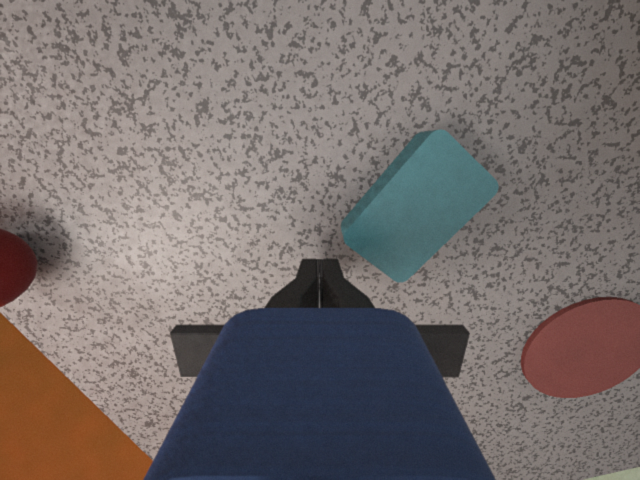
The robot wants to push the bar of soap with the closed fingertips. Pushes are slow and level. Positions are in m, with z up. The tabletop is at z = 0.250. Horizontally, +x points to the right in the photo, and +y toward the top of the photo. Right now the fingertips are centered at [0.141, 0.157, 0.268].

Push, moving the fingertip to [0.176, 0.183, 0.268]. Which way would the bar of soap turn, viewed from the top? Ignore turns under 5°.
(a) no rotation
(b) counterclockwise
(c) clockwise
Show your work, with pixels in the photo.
The push goes from [319, 273] to [376, 236].
In the photo, it goes mostly right.
The center of mass is at [411, 209]. Projected to the push's height, it's at [415, 211].
The push's line passes through the center of mass.
Pushing right, through the center of mass, slides it with almost no turn.
Answer: a
